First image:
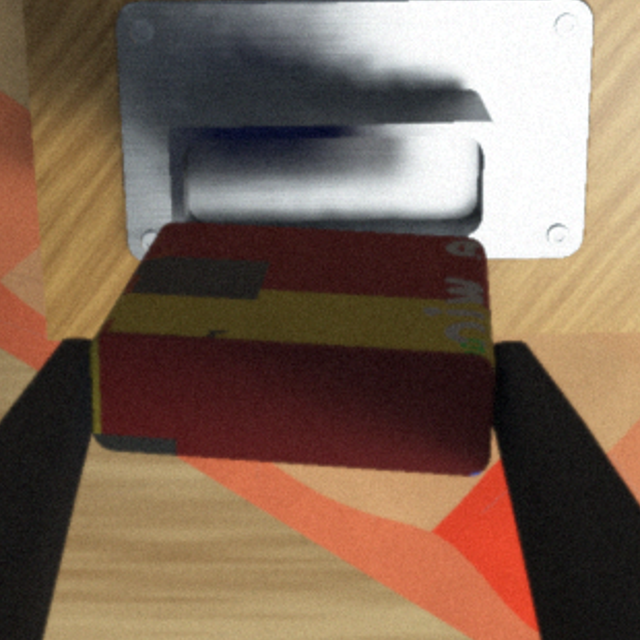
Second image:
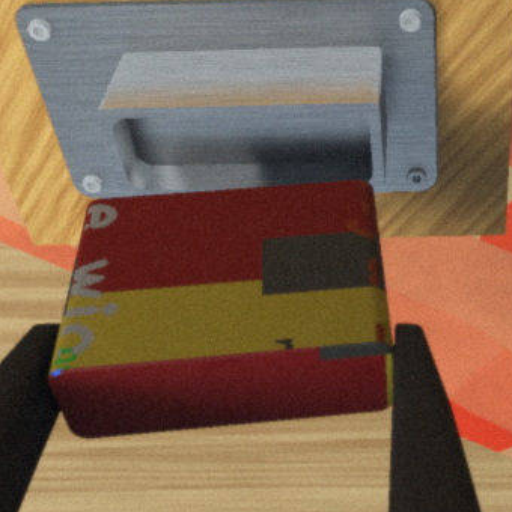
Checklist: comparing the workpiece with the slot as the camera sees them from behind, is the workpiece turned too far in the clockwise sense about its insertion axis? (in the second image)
Yes

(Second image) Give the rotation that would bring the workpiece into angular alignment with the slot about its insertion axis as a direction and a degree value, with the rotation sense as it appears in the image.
anticlockwise 2 deg

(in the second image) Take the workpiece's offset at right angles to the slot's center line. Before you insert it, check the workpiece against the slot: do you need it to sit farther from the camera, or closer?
Farther

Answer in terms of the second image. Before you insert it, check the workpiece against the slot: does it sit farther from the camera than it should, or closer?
Closer

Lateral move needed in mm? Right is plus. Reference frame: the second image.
-1.3 mm

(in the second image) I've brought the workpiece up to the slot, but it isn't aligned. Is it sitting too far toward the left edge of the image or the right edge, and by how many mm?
The right edge, 1.3 mm

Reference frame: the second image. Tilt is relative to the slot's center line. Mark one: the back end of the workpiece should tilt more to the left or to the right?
left
